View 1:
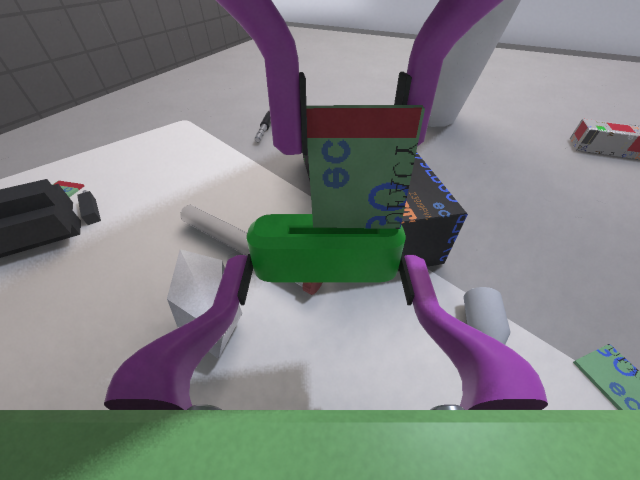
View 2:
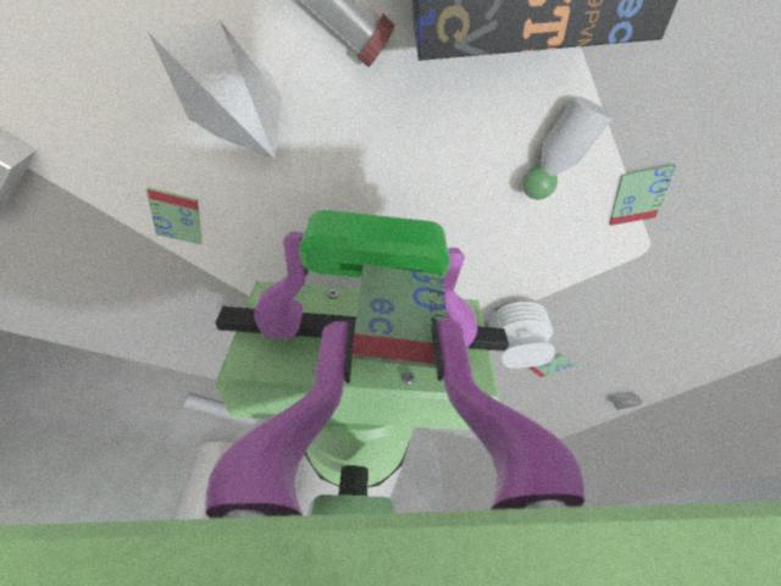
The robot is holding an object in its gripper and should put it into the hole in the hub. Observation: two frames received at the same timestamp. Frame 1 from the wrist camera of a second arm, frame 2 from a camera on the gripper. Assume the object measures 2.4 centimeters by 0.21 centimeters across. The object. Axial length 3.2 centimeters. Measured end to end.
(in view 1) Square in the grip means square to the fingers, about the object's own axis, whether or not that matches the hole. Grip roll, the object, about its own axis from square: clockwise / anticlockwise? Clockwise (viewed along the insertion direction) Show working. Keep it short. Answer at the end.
Across its leading end, its midline runs from [313, 225] to [399, 226]
Square in the fingers, that would run from [313, 230] to [398, 221]
So it's rolled about 10° clockwise
So: clockwise

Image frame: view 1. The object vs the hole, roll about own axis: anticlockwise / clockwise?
clockwise

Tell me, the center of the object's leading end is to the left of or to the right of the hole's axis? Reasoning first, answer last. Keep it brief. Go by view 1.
Leading end at [356, 226], hole at [333, 229]
Gap along the axis ≈ 0.4 mm
Pushed straight in, it lands at [356, 227]
Its miss has a component of 22.8 px to the right
Scale that way ≈ 3.59 px/mm
Offset = 22.8 / 3.59 = 6.4 mm
So: right

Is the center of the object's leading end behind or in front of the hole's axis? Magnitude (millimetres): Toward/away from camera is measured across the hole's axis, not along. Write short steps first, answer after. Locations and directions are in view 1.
View 1: leading end at [356, 226], hole at [333, 229]
View 2: leading end at [403, 271], hole at [381, 271]
Let g be the gap along the axis, d the offset away from view 1's camera, and s the offset to the right in view 1
s ≈ 6.3 mm
In view 1 it looks 1.1 mm out along the axis: 0.77 g + 0.63 d - 0.03 s = 1.1
In view 2 it looks -0.2 mm out along the axis: 0.65 g - 0.75 d + 0.11 s = -0.2
Solving: g = 0.4 mm, d = 1.5 mm
So: behind, 1.5 mm
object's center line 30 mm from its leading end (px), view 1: [363, 116]
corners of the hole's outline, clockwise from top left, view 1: [289, 226], [377, 226], [378, 232], [288, 232]
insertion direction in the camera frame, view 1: [0.00, 0.75, 0.66]
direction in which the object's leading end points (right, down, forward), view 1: [0.02, 0.73, 0.68]
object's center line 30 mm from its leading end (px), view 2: [401, 355]
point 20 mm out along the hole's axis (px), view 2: [379, 321]
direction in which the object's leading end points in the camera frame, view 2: [0.02, -0.71, 0.70]
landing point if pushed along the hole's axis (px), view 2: [403, 270]
